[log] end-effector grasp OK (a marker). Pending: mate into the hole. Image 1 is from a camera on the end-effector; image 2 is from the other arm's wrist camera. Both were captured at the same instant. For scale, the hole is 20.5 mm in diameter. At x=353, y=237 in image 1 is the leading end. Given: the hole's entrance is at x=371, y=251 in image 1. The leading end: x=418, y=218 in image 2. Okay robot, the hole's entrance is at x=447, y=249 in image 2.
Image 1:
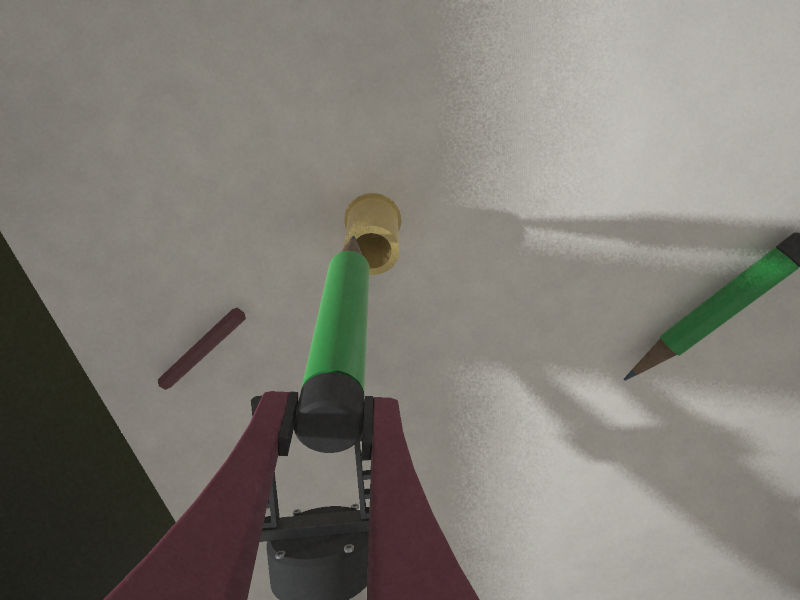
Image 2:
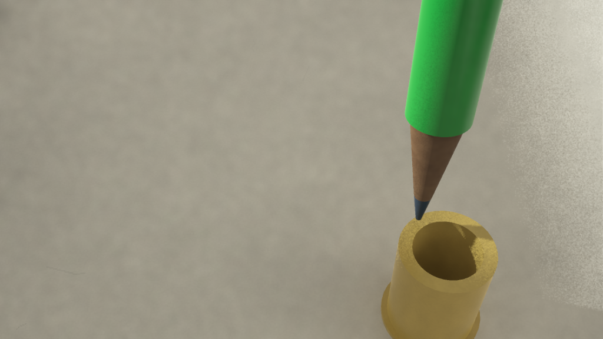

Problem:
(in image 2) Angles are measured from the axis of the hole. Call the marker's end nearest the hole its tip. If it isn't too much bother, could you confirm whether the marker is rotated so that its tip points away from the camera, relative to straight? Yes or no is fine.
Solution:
No

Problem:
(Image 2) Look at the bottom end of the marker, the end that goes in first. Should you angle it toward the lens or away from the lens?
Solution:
away

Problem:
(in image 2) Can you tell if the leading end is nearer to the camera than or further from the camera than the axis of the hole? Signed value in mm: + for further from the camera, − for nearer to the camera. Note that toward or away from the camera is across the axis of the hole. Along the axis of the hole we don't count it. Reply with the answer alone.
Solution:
+7.0

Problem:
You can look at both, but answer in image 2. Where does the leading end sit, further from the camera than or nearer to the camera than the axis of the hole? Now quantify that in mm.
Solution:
further, 7.0 mm

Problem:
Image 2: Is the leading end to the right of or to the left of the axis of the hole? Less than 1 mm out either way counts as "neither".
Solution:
left

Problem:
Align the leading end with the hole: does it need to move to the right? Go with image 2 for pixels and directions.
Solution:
yes
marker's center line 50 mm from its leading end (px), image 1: x=347, y=281
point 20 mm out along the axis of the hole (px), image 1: x=370, y=271
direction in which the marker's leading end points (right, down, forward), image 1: [-0.04, -0.47, 0.88]
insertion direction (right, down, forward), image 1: [-0.03, -0.57, 0.82]
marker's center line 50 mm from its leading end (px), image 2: x=446, y=78
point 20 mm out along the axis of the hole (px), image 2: x=460, y=207
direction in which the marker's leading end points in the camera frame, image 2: [-0.01, 0.74, 0.68]
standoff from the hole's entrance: 2.1 mm
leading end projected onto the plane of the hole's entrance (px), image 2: x=417, y=222
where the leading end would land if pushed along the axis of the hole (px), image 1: x=353, y=235

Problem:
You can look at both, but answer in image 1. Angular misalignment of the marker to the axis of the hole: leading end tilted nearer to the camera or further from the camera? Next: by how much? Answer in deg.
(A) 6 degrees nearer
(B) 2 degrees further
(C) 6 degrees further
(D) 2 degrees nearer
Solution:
C

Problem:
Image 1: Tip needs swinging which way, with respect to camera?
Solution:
Toward the camera.
